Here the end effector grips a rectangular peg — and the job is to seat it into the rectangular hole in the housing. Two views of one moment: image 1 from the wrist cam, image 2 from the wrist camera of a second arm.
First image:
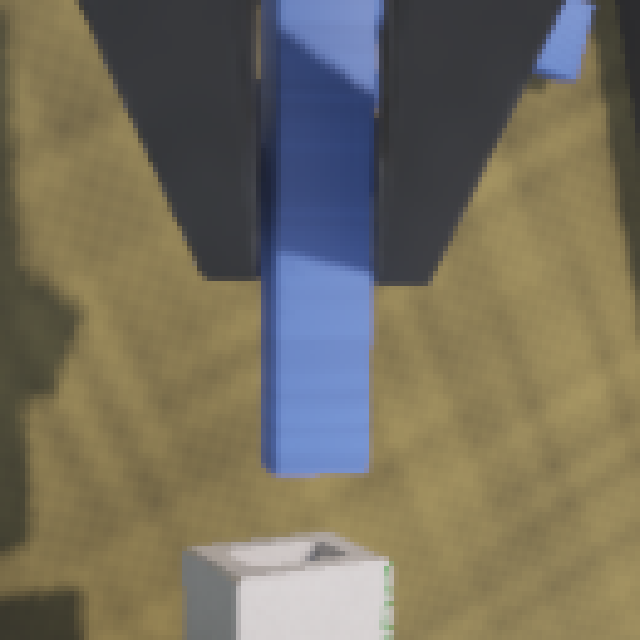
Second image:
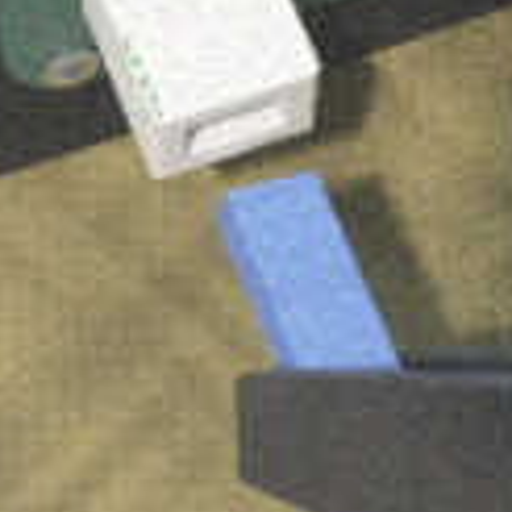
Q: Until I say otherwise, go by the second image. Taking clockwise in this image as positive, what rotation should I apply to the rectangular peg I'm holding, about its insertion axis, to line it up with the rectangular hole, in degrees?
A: -12.0°

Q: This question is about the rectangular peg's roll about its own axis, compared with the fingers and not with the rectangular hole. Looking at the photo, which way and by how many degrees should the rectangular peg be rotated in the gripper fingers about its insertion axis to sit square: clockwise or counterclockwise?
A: clockwise, 16.3°

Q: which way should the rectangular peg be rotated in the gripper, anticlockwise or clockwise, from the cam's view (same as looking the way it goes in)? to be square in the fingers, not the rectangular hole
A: clockwise

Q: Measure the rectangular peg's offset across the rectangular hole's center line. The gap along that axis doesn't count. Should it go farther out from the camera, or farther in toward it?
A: Farther out from the camera, 3 mm.
